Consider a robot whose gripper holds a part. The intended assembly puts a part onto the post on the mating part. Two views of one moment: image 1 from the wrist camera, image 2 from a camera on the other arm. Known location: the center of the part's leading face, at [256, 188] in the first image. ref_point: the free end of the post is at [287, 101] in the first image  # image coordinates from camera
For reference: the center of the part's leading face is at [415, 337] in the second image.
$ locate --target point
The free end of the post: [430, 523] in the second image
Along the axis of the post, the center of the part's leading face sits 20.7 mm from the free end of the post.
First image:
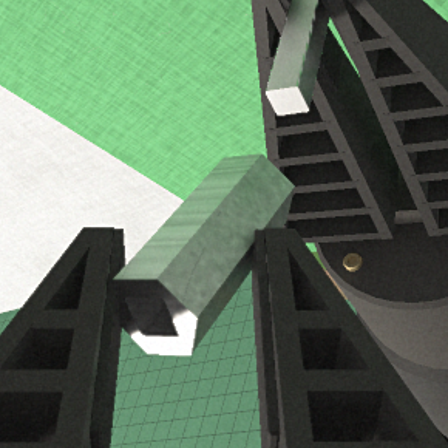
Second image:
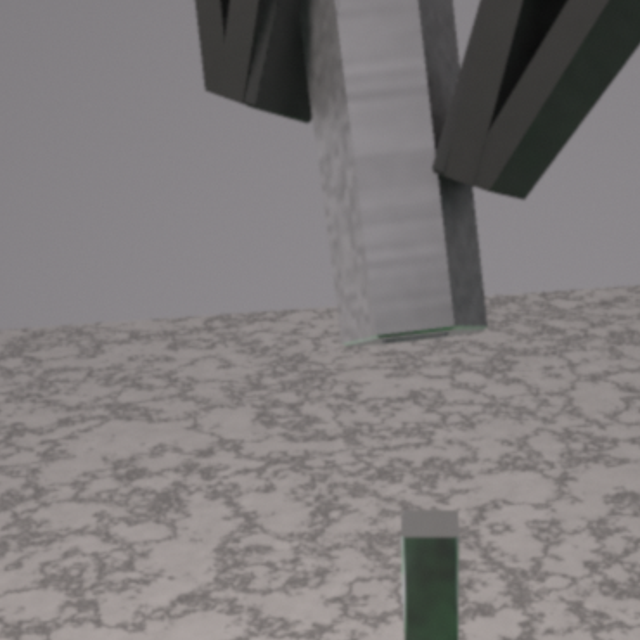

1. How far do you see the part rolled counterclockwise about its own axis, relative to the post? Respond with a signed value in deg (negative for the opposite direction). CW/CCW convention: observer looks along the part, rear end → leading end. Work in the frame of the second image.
+3

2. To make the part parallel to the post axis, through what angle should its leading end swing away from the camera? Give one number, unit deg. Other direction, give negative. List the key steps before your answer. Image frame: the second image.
If it were straight, the part would be seen about 73° from end-on
It's seen about 93° from end-on
Its rear end leans 93 - 73 = 20° away from the camera, so its leading end points toward the camera
=> +20

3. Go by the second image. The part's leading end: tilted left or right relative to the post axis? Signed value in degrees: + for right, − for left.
+6

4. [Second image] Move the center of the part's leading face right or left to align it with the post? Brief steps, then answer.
Leading end at [415, 337], post at [430, 523]
Gap along the axis ≈ 20.7 mm
Pushed straight on, it lands at [418, 520]
Its miss has a component of 11.4 px left
Scale that way ≈ 9.01 px/mm
Offset = 11.4 / 9.01 = 1.3 mm
=> right

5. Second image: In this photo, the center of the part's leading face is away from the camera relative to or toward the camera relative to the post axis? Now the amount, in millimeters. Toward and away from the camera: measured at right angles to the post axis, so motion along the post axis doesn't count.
0.8 mm away

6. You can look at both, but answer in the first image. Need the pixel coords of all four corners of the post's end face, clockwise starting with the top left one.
[264, 91], [297, 86], [309, 111], [277, 115]

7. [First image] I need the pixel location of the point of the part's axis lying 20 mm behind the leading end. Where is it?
[199, 258]

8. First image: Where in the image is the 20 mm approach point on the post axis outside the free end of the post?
[265, 187]

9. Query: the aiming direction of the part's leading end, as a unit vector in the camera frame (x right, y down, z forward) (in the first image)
[0.44, -0.48, 0.76]

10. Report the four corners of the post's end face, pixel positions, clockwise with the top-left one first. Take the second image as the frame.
[402, 510], [458, 510], [459, 536], [400, 536]

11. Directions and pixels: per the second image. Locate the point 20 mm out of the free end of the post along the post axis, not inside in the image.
[428, 347]

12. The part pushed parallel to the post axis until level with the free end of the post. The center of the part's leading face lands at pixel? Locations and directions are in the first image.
[279, 99]
